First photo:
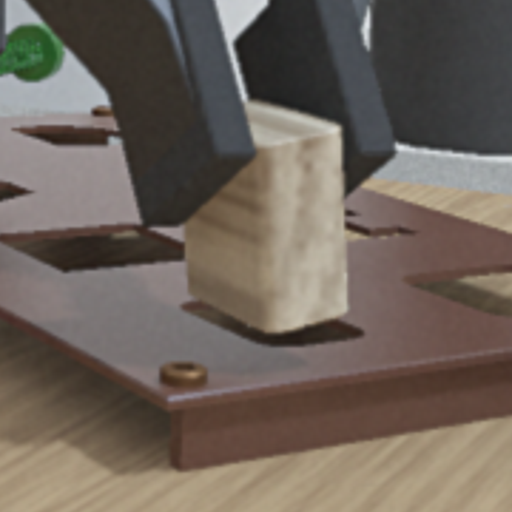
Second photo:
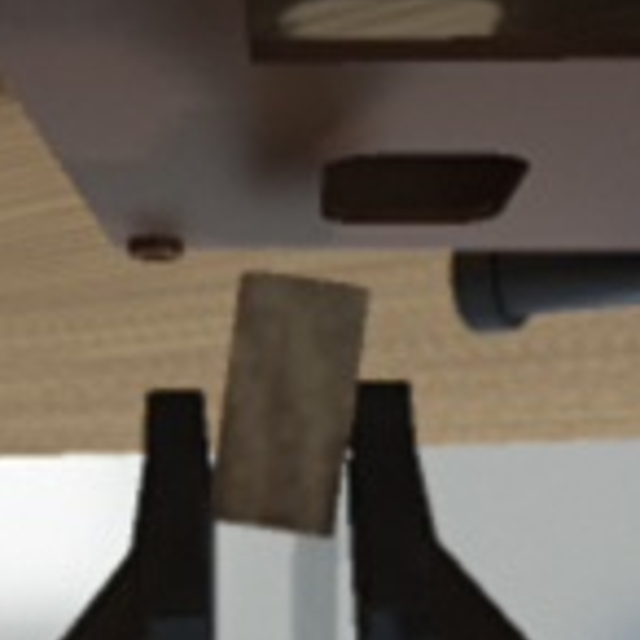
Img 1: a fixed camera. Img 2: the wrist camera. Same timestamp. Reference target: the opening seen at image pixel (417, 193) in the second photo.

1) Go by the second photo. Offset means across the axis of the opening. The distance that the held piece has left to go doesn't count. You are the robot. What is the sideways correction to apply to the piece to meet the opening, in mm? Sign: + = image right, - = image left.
+11.5 mm
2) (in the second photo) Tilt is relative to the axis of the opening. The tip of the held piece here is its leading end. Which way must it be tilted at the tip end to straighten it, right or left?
left
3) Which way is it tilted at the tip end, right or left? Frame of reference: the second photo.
right
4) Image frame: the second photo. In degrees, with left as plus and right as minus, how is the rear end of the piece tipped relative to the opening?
+8°
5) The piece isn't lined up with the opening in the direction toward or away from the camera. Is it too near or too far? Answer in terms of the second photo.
Too far
